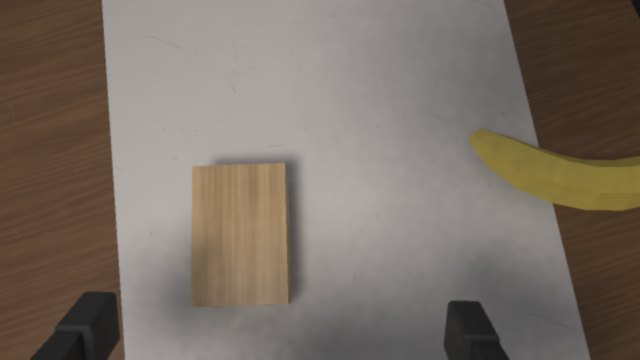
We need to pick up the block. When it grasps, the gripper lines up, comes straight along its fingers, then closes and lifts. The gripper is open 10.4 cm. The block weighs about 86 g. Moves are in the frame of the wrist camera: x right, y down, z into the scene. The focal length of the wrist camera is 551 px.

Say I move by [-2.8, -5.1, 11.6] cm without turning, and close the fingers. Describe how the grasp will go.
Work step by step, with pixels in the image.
Open fingertips: [144, 165] and [341, 170]
Their height above the table: 3.8 cm
Way in: clear.
The fingers overlap it by 0.9 cm from their tips.
Width at the pads: 4.8 cm
Once gripped, the pads press on it head-on.
Weight: about 86 g
Center of mass: [244, 237]
The pads can hold that.
Answer: It's held firmly, and lifts cleanly.
